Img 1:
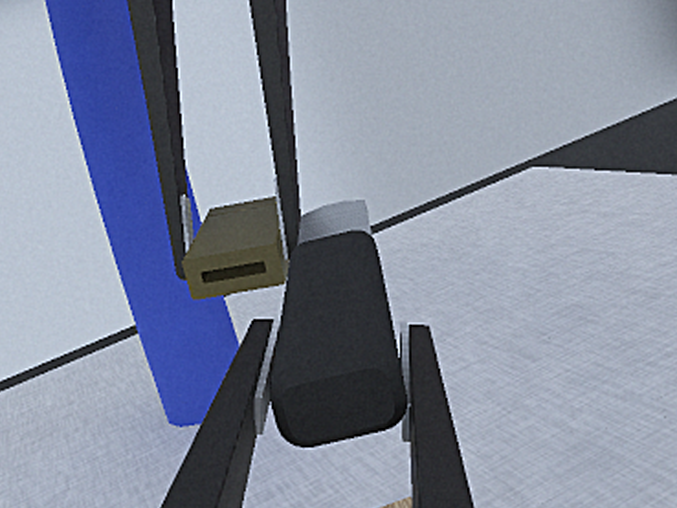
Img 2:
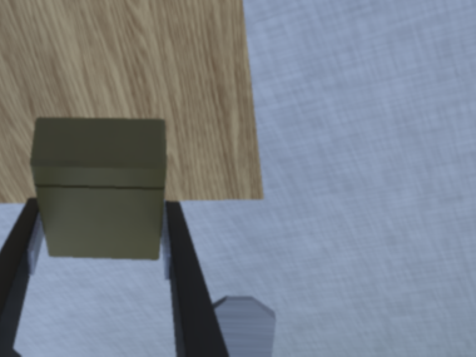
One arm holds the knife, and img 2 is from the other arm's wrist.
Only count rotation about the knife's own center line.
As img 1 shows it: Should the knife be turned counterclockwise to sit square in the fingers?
no

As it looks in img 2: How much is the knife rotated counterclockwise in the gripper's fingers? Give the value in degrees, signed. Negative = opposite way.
-15

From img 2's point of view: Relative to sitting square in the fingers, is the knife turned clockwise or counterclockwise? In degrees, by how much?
clockwise, 15 deg

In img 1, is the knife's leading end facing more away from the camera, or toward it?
away

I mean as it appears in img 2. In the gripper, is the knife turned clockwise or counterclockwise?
clockwise

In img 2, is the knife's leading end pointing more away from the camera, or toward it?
toward
